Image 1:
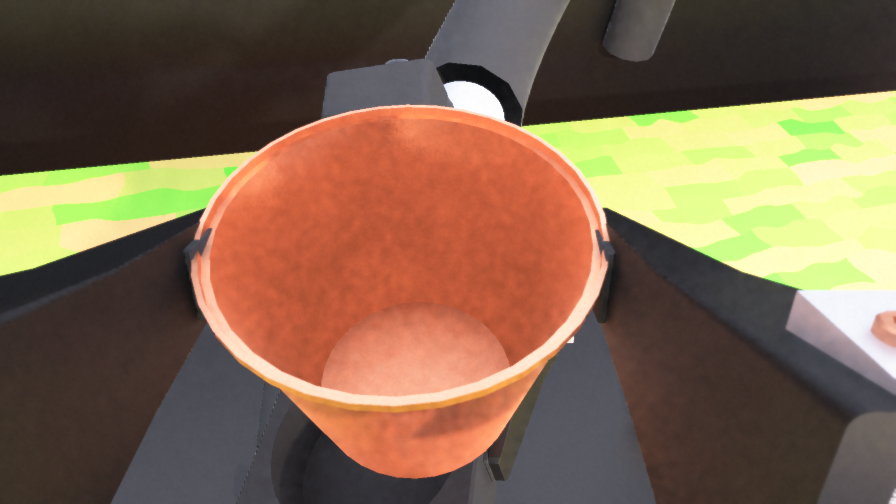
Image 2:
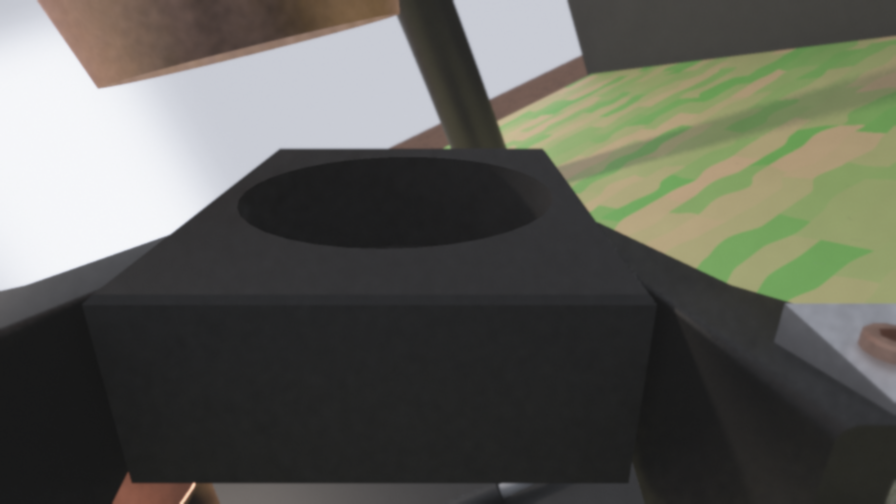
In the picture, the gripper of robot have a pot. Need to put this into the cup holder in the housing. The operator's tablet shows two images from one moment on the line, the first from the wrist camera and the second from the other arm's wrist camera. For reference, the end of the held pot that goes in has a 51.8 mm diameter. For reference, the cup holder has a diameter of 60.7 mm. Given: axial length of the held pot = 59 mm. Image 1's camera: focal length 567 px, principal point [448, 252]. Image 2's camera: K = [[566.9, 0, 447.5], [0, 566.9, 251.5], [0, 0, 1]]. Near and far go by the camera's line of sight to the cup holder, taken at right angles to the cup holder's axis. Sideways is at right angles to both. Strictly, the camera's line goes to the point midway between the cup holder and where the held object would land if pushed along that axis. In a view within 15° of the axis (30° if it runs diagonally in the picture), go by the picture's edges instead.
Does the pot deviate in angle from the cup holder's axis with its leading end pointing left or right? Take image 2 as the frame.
Right

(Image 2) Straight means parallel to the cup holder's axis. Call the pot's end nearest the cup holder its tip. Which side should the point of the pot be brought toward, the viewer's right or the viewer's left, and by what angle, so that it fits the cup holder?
The viewer's left, 13°

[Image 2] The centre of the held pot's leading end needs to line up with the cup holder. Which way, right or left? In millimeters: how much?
Right, 23.8 mm

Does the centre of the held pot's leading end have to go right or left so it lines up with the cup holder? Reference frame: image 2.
Right

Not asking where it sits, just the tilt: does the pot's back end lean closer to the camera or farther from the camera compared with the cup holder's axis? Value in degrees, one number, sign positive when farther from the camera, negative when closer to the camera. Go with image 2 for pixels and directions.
+3

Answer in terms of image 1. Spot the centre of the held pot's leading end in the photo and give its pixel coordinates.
[417, 379]

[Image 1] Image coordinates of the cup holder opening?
[365, 434]

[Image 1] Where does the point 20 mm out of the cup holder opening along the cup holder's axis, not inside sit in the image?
[341, 401]

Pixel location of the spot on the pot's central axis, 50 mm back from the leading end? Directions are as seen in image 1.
[405, 251]

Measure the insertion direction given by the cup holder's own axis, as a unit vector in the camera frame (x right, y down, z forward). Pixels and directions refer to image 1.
[0.23, 0.68, 0.69]

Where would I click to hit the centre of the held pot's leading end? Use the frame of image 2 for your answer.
[257, 50]

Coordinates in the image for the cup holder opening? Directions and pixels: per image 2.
[398, 191]

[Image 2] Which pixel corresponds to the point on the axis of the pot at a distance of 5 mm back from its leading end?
[246, 20]

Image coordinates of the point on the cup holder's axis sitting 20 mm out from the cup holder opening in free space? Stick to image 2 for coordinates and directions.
[394, 87]

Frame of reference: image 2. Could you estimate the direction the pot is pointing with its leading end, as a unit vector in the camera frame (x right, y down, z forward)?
[0.23, 0.90, 0.37]

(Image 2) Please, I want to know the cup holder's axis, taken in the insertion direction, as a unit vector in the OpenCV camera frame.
[0.00, 0.92, 0.38]

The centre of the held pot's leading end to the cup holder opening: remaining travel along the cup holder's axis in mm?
26.7 mm

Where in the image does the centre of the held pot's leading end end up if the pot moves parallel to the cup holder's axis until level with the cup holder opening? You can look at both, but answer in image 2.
[274, 196]

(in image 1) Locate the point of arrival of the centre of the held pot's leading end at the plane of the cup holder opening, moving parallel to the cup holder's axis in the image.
[441, 426]

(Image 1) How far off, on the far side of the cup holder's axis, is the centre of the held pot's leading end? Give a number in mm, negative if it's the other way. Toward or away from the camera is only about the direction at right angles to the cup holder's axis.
-12.8

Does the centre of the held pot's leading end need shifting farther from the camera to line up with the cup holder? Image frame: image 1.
Yes
